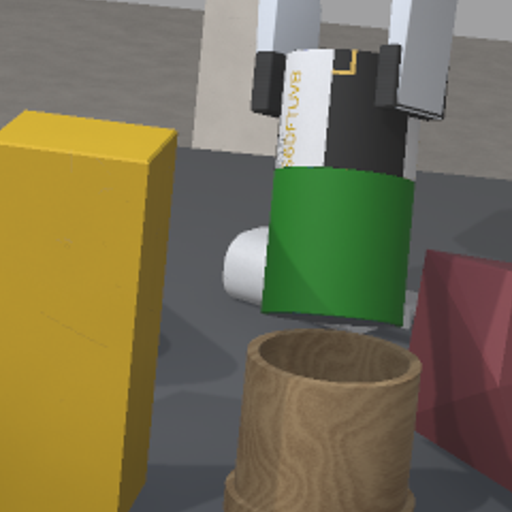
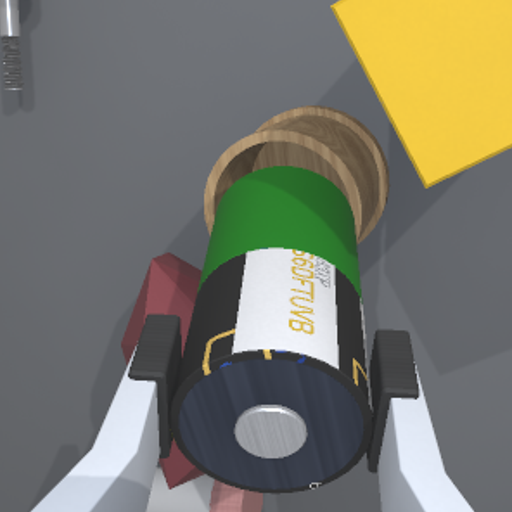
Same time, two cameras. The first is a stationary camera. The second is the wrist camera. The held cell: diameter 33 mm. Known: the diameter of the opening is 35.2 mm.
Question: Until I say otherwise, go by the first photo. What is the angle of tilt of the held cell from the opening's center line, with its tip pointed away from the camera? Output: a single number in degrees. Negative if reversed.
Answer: -21

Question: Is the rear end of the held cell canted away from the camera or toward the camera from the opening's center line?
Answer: away

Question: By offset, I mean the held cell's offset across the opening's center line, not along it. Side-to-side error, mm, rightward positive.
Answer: -2 mm

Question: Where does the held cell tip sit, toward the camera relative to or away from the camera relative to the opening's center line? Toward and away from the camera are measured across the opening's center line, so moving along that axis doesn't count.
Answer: away

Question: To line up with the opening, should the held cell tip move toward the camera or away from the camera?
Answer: toward
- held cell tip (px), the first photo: [331, 320]
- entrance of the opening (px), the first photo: [334, 356]
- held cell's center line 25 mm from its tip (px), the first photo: [341, 212]
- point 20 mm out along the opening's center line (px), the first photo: [343, 273]
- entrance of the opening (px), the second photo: [280, 211]
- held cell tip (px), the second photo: [284, 227]
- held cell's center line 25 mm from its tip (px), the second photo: [280, 292]
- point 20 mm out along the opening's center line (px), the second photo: [256, 233]
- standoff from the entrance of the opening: 8 mm
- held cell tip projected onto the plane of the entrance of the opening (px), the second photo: [292, 219]
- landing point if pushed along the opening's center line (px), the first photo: [328, 351]

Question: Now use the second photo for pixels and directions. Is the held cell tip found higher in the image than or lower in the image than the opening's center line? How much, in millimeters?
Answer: lower, 2 mm

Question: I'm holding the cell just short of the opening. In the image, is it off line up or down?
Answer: down
